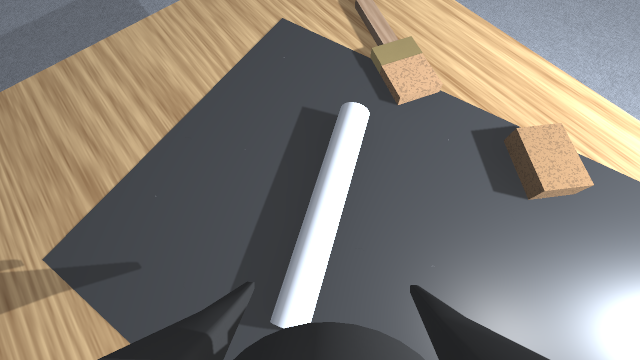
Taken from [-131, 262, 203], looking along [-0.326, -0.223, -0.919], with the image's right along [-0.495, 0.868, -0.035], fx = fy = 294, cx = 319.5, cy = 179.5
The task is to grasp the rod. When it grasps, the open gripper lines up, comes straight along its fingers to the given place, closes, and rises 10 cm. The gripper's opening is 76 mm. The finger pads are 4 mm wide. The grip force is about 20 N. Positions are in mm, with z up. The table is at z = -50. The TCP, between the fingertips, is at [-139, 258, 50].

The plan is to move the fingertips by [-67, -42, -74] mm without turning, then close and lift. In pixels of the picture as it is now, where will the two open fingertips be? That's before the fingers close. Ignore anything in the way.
[280, 190] and [372, 191]

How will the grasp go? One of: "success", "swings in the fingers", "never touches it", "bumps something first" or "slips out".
slips out
